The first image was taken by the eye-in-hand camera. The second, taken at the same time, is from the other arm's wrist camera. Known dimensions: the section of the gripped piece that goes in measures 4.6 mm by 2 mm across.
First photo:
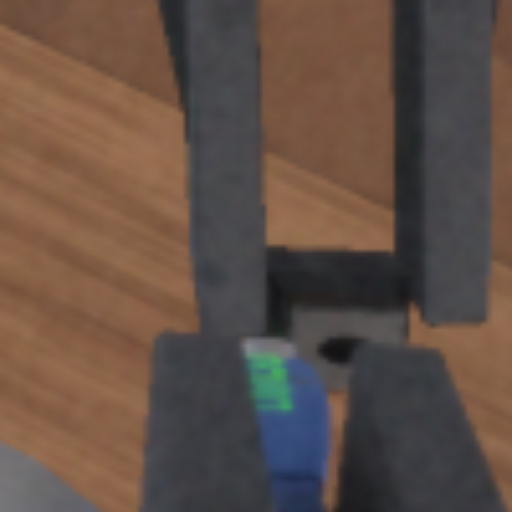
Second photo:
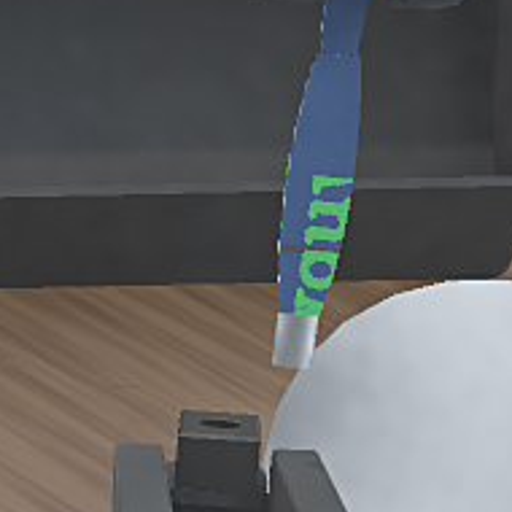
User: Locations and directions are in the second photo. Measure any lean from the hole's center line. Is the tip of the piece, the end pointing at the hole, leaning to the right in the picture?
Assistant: No
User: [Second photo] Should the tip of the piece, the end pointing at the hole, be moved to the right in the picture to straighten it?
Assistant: Yes
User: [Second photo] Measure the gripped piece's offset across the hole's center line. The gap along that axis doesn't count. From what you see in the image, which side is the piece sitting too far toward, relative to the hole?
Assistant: The right
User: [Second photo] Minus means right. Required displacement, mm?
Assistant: 7.6 mm
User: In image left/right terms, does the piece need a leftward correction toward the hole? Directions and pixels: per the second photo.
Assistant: Yes
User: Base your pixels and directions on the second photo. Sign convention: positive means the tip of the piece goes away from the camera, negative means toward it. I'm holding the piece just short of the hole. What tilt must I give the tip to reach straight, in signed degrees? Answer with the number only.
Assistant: 5
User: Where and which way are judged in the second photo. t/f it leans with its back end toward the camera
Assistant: false
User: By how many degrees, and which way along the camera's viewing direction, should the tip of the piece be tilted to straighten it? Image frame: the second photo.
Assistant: 5° away from the camera
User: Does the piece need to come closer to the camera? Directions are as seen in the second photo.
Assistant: No.
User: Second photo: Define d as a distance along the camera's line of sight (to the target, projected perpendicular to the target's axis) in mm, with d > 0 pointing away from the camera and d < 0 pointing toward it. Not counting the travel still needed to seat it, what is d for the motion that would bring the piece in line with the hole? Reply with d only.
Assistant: 1.2
